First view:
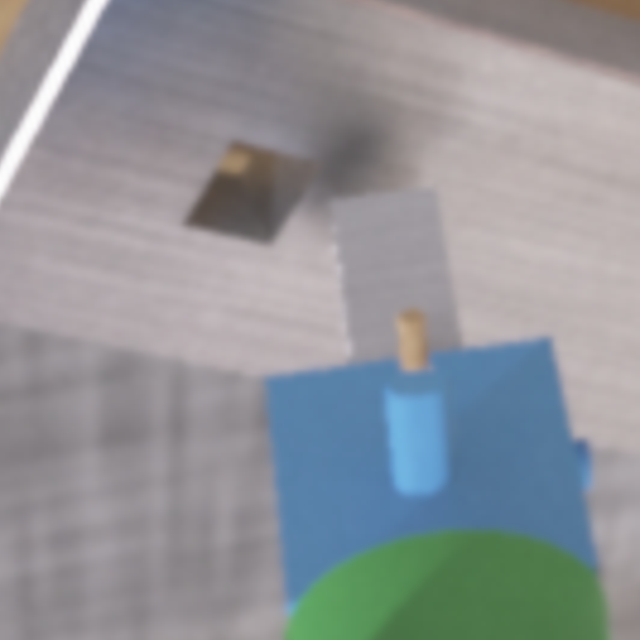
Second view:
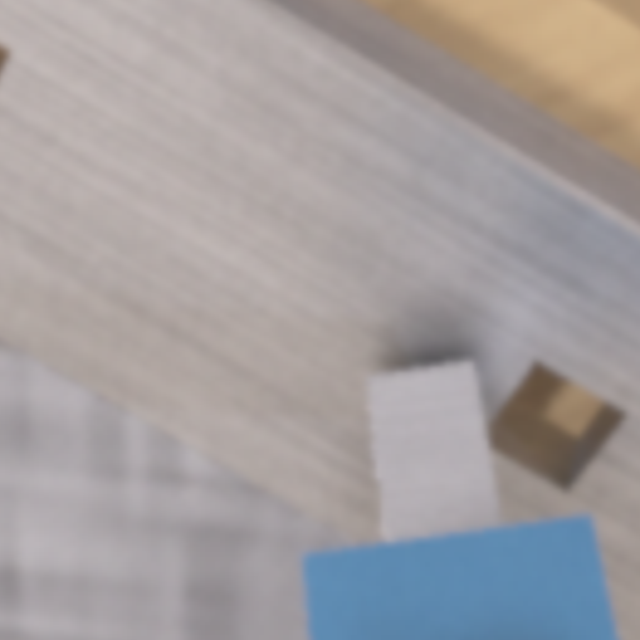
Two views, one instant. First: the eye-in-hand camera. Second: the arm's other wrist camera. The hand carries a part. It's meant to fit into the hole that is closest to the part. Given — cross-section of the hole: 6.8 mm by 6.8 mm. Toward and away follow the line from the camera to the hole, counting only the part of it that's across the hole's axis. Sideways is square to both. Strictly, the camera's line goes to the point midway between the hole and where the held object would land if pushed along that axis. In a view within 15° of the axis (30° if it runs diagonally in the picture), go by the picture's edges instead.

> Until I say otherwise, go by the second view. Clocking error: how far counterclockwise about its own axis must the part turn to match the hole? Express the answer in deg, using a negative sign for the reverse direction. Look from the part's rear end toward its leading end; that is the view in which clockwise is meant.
-35.2
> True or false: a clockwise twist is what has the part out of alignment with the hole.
False
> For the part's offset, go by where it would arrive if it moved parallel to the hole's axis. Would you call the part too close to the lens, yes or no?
Yes
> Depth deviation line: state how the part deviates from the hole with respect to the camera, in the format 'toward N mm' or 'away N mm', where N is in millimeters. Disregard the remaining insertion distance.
toward 1 mm
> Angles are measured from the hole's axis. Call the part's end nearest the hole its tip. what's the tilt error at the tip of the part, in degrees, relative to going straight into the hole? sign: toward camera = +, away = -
+4.5°
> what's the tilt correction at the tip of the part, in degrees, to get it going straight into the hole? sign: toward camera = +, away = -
-4.5°
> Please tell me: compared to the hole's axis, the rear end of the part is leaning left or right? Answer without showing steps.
Right
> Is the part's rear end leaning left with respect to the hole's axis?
No
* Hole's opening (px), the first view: (252, 194)
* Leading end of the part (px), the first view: (385, 234)
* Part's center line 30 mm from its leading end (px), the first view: (434, 558)
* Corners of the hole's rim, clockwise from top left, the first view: (233, 139), (324, 163), (271, 246), (181, 225)
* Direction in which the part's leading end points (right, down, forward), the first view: [0.00, -0.76, 0.65]
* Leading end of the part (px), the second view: (423, 410)
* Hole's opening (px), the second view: (552, 427)
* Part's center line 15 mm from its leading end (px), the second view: (446, 564)
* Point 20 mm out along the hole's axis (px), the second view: (516, 603)
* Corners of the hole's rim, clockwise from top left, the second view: (536, 359), (628, 414), (567, 493), (476, 440)
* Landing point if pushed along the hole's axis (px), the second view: (430, 383)
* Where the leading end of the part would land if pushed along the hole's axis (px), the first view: (369, 200)
